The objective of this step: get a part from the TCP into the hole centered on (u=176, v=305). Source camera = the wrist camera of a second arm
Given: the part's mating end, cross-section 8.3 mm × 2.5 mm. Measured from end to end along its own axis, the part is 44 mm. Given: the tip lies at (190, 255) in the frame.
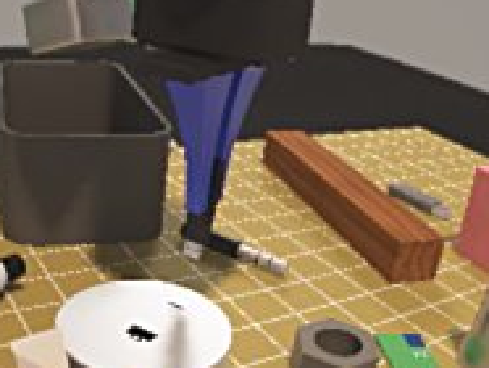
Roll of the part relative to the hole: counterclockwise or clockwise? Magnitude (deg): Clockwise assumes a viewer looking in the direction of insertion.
Can't tell exactly from this view: somewhere between 11° clockwise and 47° counterclockwise. I'd look again from closer, or from another side.
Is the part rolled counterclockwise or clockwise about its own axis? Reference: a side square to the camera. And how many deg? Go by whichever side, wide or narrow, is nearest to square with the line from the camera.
Can't tell exactly from this view: probably between 61° clockwise and 3° clockwise. A closer look or another angle would help.
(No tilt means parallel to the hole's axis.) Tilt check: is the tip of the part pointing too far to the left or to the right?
left
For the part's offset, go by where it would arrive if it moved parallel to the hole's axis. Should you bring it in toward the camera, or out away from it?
In toward the camera
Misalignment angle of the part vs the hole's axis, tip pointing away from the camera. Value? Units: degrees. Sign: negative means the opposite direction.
-8
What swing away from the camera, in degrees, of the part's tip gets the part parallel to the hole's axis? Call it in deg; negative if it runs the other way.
8
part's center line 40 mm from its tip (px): (212, 167)
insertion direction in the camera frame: [-0.08, 0.91, 0.40]
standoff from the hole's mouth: 12.9 mm
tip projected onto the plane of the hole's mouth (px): (187, 281)
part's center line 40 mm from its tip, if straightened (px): (200, 169)
